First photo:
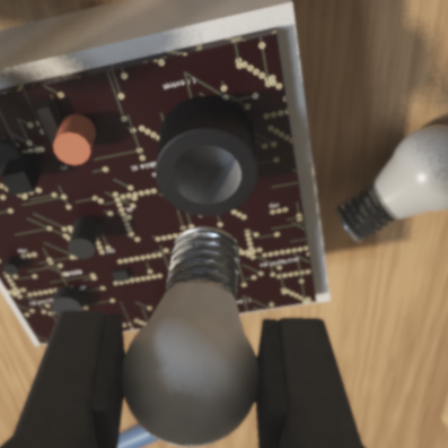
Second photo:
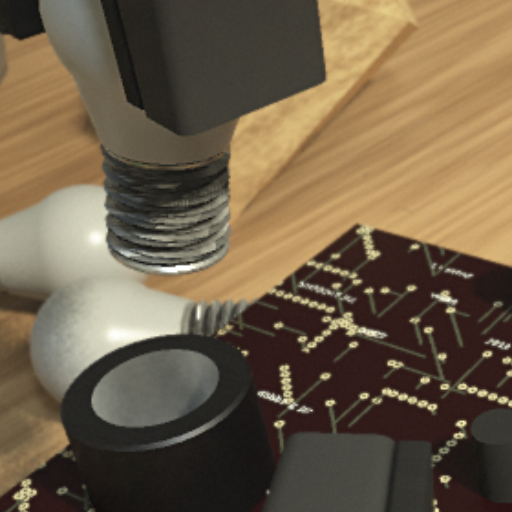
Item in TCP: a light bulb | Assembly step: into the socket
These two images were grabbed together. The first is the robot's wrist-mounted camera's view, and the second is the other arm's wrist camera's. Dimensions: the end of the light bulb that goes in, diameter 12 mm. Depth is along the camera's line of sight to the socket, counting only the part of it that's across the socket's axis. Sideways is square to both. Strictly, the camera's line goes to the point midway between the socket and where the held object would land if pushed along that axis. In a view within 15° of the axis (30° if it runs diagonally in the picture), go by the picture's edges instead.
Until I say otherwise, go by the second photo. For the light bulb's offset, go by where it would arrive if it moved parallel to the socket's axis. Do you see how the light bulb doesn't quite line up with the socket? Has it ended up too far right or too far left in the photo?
It's ended up too far right.
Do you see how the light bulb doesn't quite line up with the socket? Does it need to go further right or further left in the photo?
It needs to go further left.
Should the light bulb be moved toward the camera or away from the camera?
toward the camera
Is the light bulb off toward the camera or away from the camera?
away from the camera
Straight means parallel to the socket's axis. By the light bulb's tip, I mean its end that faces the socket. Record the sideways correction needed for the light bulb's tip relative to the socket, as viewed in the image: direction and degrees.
Right, 12°
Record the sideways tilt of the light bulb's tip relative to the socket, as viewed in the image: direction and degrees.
Left, 12°
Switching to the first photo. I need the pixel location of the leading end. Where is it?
(207, 247)
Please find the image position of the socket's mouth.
(206, 175)
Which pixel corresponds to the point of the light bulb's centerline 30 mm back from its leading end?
(186, 406)
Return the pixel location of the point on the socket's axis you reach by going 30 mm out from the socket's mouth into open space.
(205, 287)
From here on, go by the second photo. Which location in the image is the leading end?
(169, 247)
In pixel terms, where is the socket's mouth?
(155, 386)
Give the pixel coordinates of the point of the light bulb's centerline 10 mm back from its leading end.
(166, 155)
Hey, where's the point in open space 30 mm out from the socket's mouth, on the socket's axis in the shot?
(73, 123)
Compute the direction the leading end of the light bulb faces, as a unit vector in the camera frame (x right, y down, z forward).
[-0.13, 0.84, 0.53]
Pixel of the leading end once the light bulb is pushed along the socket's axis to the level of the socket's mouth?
(201, 360)
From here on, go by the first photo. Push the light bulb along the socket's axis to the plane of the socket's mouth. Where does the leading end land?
(207, 200)
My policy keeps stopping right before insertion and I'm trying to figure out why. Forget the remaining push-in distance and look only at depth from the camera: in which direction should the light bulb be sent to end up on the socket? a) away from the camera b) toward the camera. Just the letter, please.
b
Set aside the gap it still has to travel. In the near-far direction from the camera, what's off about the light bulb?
It's too far from the camera.
